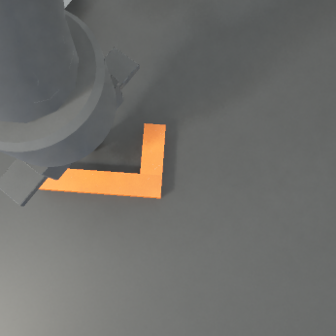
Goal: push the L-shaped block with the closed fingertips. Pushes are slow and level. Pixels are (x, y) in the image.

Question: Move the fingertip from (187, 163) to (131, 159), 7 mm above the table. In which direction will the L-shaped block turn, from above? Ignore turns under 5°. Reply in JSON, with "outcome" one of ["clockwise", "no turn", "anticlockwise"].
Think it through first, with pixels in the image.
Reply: In the image, it goes mostly left.
The center of mass is at (116, 173).
The push's line passes above the center of mass.
Pushing left, above the center of mass, turns it counterclockwise.
Answer: {"outcome": "anticlockwise"}
